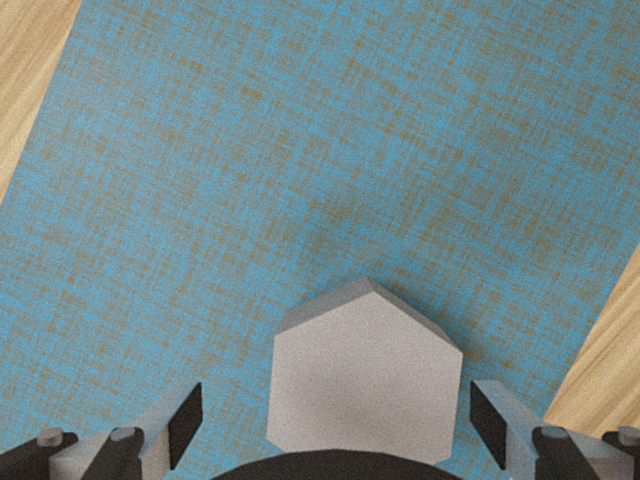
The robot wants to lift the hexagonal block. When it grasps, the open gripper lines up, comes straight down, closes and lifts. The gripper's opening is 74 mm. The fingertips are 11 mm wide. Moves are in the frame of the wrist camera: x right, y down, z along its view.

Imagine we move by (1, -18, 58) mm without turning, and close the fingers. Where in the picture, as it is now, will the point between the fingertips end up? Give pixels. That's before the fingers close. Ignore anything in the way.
(331, 304)

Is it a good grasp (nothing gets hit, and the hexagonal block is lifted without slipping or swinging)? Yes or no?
No

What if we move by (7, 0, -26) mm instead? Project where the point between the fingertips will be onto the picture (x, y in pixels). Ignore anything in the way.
(373, 446)

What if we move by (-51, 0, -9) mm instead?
(138, 414)
